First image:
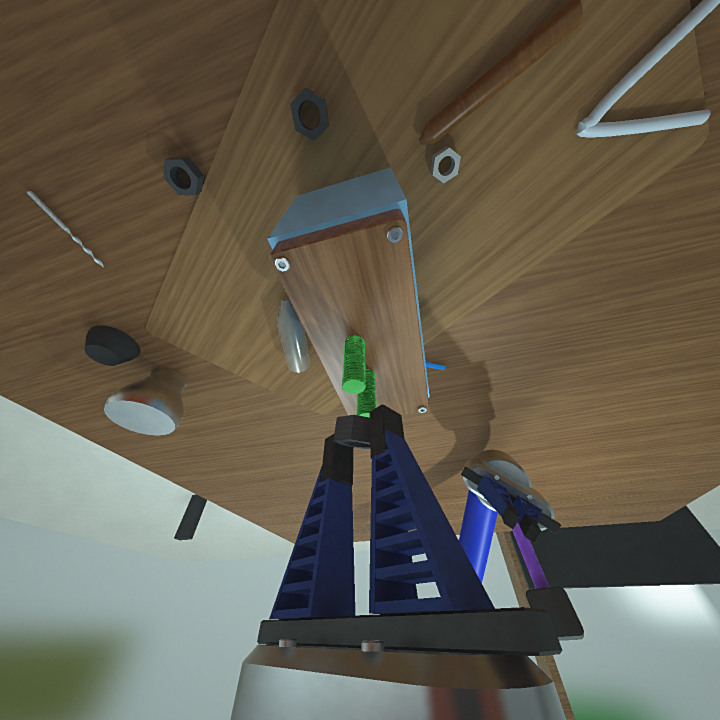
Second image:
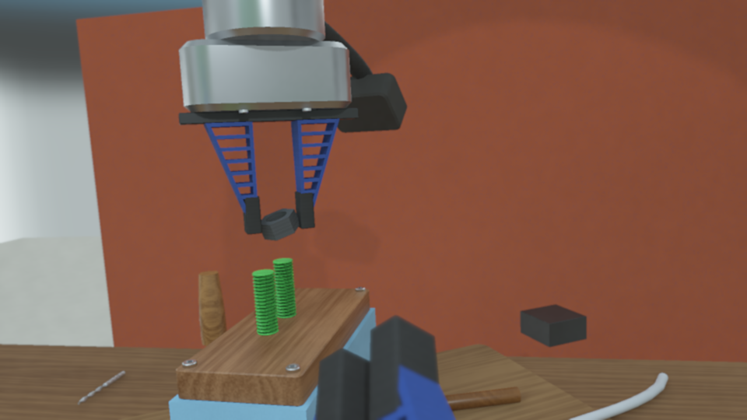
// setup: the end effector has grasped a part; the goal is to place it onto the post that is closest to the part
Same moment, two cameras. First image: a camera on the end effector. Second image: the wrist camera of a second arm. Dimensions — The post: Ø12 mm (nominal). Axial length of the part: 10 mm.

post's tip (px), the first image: (353, 387)
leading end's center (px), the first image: (360, 421)
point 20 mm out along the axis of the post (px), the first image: (352, 422)
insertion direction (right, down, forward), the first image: [0.00, -0.70, 0.72]
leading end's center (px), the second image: (282, 232)
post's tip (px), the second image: (282, 260)
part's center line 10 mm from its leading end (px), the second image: (276, 216)
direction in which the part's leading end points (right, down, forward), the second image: [0.30, 0.88, 0.36]
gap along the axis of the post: 0.0175 m
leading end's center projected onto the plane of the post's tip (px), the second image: (284, 261)
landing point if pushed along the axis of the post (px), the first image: (360, 391)
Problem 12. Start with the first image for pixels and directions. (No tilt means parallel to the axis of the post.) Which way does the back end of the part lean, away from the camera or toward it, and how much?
Away from the camera, 20 degrees.
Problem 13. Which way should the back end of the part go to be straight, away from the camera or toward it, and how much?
Toward the camera, 20 degrees.
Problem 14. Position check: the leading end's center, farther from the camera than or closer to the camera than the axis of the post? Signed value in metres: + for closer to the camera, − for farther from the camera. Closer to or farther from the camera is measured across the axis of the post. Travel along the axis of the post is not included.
-0.0029
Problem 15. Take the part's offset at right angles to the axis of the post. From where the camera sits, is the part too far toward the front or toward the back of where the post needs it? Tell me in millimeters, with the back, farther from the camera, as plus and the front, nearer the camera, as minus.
+2.9 mm
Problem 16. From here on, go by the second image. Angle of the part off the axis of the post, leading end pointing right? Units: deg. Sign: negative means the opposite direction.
17
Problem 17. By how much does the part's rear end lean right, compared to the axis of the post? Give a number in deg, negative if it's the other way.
-17
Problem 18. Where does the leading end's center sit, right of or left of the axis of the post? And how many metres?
right, 0.0011 m
